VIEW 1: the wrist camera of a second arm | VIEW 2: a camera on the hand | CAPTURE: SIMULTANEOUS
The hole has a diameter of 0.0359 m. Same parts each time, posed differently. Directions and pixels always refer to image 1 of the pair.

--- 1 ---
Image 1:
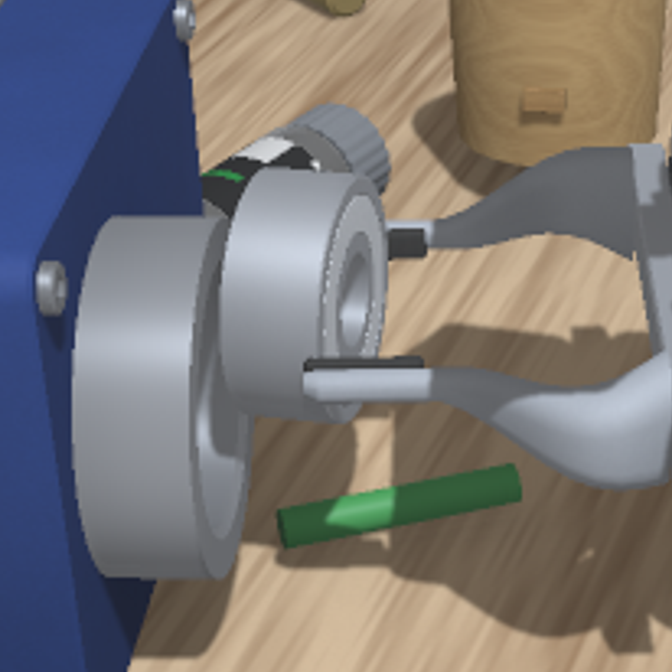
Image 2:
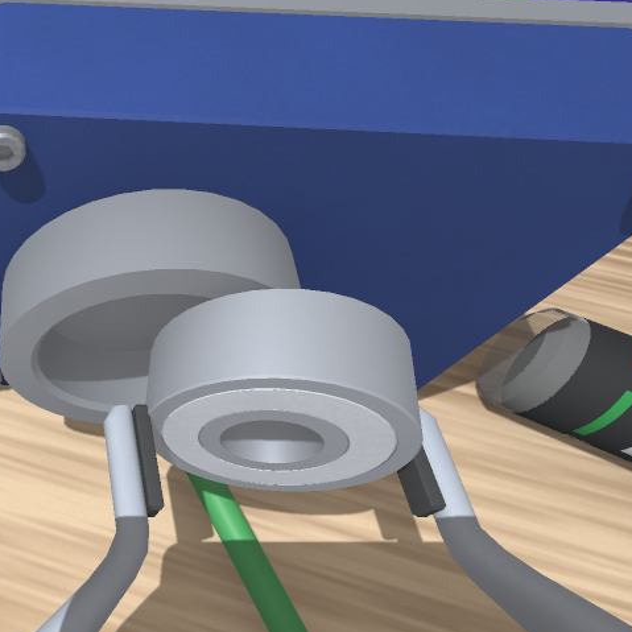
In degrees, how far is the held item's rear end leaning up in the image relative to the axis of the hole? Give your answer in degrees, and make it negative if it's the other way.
-4

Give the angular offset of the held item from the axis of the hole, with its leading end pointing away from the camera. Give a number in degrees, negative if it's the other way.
9

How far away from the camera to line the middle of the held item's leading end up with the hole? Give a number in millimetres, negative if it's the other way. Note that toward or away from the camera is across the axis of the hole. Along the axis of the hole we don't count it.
-10.8

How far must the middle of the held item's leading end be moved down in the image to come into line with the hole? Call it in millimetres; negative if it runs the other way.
14.8

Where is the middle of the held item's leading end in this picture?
(261, 291)

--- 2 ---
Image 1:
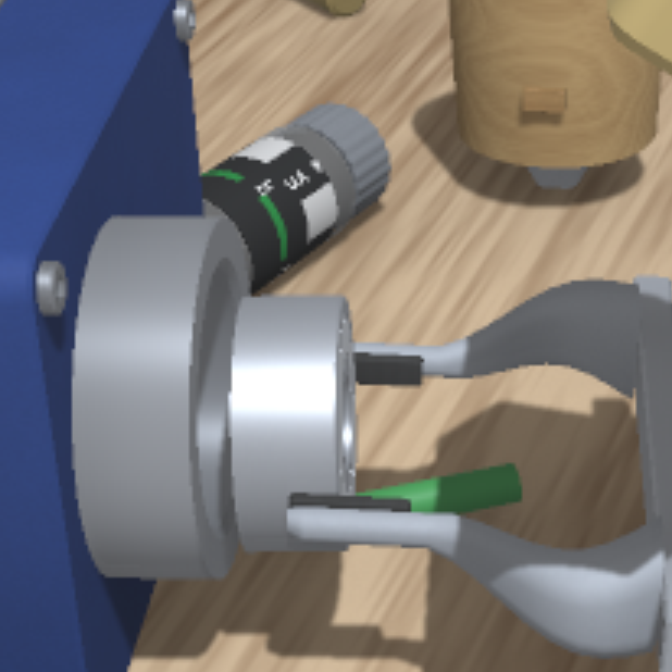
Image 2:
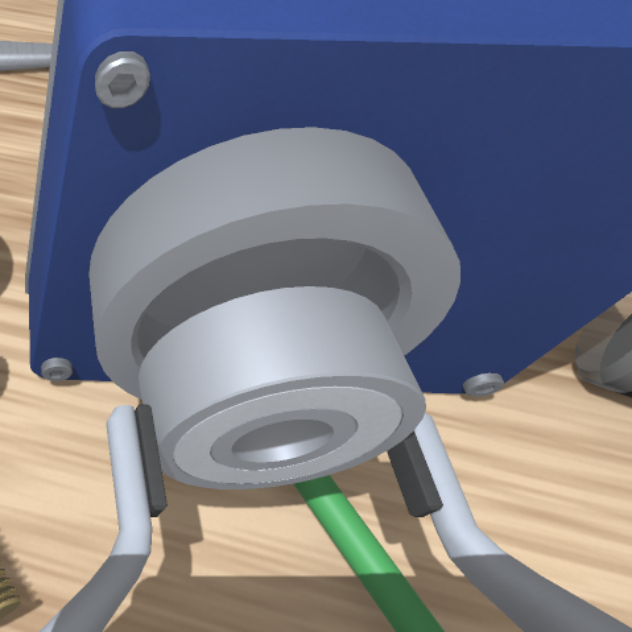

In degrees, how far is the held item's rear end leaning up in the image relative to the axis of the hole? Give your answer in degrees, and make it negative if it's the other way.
2

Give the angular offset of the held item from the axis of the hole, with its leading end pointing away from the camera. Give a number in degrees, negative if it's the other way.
-3

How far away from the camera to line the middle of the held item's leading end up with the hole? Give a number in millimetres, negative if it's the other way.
-2.2

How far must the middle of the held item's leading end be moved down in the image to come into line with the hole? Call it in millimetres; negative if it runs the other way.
-3.5

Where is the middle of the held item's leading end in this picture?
(247, 424)

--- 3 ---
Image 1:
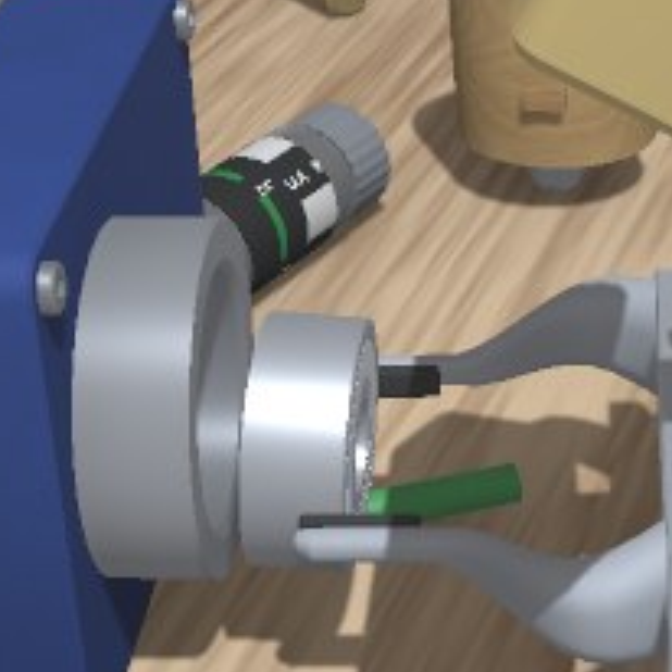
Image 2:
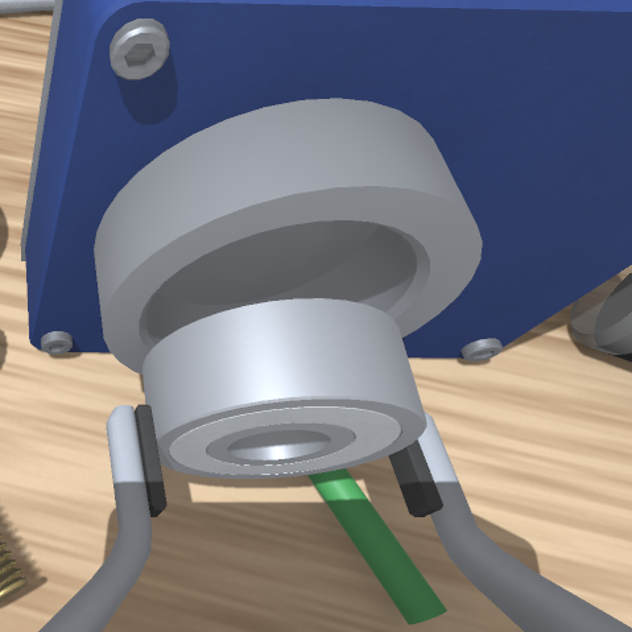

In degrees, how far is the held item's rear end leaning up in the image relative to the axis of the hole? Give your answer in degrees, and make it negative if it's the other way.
-4

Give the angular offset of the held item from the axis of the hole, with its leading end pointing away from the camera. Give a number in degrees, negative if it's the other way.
0

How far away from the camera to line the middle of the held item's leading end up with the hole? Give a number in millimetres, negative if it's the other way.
-3.3

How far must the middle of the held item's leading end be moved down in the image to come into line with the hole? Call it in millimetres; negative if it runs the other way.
-5.3

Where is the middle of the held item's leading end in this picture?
(262, 437)
